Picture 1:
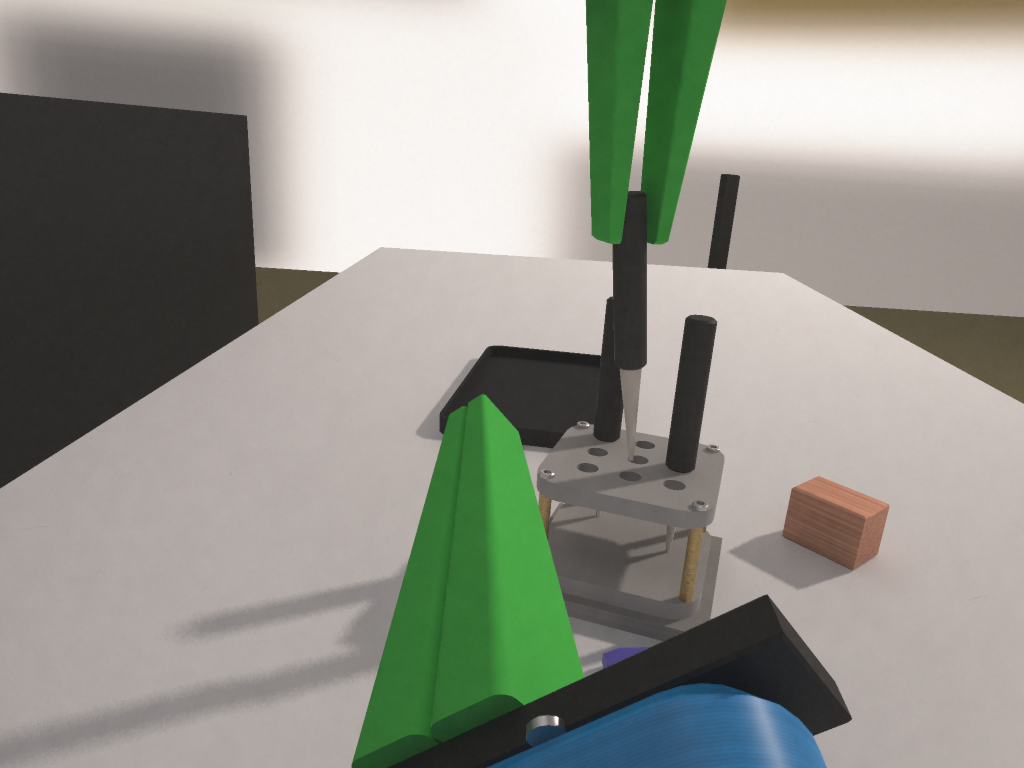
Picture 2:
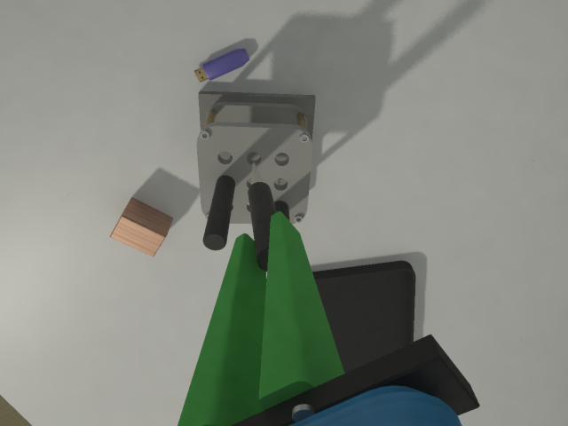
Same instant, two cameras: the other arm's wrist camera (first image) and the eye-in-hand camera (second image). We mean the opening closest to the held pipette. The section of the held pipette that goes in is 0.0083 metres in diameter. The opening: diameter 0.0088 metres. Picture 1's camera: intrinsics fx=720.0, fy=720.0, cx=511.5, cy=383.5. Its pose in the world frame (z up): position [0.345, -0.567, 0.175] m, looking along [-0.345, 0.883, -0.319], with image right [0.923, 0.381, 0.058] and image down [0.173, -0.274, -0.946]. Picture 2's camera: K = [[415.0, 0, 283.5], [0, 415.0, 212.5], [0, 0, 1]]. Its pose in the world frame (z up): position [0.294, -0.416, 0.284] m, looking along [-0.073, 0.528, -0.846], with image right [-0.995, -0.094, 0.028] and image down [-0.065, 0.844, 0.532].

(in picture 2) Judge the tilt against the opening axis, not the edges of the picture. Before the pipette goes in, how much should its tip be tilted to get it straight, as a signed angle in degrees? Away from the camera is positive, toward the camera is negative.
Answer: -5°
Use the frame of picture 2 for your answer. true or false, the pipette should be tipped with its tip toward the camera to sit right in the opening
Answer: true
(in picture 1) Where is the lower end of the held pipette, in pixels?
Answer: [631, 459]
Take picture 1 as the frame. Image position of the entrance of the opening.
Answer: [630, 476]
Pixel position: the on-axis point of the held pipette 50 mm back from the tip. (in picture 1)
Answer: [630, 338]
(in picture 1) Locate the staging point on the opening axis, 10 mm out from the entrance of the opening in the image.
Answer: [632, 453]
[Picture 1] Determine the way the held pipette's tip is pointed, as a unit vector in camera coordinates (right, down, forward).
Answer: [0.07, 0.93, 0.36]
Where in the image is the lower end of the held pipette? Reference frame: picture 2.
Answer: [253, 164]
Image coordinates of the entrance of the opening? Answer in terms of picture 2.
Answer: [253, 158]
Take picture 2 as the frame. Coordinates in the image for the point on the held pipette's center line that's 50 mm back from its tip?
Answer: [261, 201]
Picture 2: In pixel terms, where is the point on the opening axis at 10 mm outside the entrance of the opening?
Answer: [253, 165]
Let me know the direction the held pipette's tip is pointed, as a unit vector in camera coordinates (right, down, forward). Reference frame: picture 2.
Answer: [-0.13, -0.46, 0.88]
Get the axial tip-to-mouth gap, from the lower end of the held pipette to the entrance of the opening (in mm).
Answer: 6.8 mm
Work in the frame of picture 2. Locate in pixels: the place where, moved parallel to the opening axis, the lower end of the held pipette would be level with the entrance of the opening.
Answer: [254, 159]
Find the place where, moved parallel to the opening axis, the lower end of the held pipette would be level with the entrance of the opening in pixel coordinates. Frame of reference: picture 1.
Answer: [629, 475]
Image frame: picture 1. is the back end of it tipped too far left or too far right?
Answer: left
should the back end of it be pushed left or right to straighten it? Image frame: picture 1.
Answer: right
